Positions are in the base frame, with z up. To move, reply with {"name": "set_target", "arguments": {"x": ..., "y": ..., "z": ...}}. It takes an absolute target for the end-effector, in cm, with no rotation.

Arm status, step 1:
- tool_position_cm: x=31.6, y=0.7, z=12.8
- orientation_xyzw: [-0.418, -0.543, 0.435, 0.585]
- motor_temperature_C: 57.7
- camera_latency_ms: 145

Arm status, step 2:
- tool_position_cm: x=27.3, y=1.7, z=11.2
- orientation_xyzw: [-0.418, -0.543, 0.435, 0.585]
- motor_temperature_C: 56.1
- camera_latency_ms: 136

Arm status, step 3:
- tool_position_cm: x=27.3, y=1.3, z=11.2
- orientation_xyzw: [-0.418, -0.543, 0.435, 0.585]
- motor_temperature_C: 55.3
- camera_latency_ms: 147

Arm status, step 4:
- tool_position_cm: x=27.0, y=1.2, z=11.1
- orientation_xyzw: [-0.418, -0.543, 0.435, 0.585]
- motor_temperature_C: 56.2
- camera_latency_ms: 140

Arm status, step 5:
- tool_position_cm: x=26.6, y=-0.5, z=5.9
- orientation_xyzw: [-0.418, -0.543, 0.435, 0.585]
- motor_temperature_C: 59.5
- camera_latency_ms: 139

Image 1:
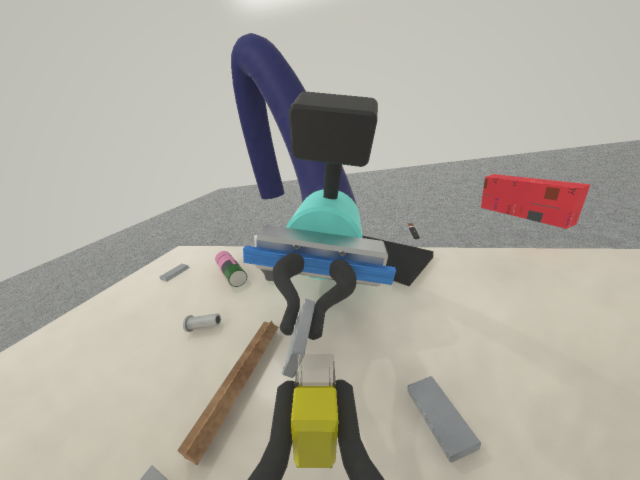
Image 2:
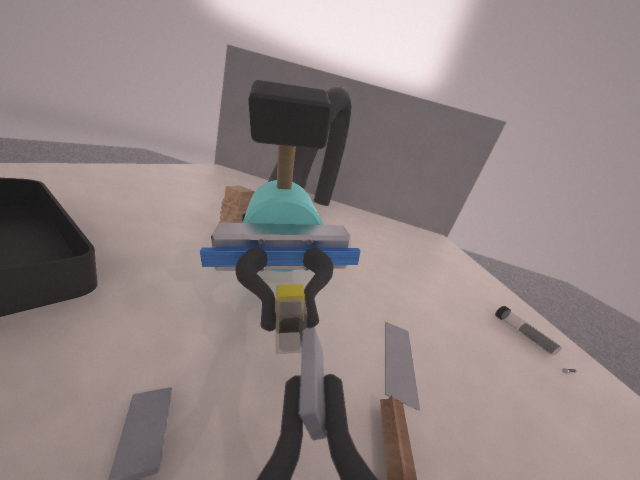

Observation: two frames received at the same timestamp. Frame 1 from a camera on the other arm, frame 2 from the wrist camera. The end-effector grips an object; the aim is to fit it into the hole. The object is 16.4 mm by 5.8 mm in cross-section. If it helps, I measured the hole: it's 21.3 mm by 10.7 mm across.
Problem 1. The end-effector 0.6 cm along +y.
{"name": "set_target", "arguments": {"x": 26.6, "y": 0.1, "z": 5.9}}
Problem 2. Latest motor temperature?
59.5 C
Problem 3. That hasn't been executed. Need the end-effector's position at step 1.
x=31.6, y=0.7, z=12.8
